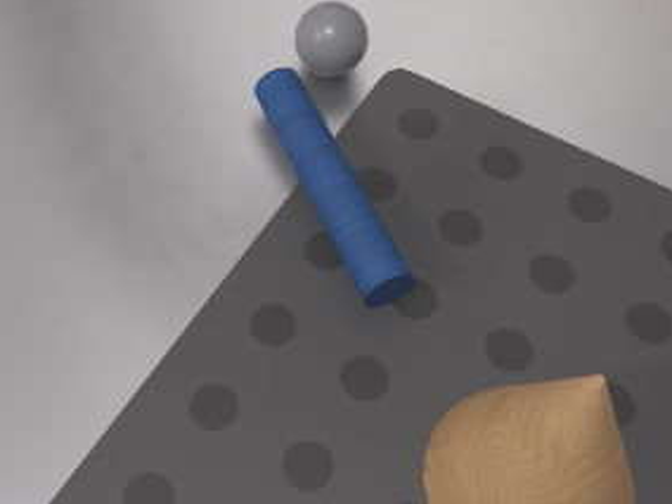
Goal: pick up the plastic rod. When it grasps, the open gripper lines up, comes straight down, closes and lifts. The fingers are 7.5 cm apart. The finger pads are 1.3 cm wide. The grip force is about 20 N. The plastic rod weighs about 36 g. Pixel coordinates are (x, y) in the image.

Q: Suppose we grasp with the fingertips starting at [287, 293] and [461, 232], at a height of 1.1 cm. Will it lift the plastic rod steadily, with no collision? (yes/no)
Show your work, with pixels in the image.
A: Way in: clear.
The fingers overlap it by 1.0 cm from their tips.
Width at the pads: 2.0 cm
Once gripped, the pads press on it about 5° from head-on.
Weight: about 36 g
Center of mass: [328, 179], 4.3 cm horizontally from the middle of where it's gripped
The pads can hold that.
Answer: yes
